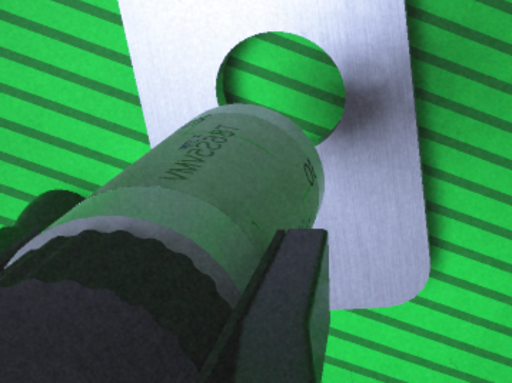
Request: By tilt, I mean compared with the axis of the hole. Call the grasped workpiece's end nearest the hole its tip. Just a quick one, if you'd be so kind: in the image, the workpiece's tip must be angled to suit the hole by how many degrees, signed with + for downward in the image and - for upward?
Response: -6°
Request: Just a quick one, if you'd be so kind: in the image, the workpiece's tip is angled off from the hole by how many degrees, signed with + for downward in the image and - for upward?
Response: +6°
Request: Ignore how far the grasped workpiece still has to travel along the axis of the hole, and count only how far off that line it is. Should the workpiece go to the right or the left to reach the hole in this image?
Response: The left
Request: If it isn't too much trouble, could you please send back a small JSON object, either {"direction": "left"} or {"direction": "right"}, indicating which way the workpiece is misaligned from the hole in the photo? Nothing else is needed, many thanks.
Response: {"direction": "right"}
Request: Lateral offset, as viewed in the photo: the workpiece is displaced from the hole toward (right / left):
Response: Right
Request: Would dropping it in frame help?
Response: No
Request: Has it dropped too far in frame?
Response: Yes
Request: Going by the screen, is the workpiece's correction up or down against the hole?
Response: The correction is up on the screen.
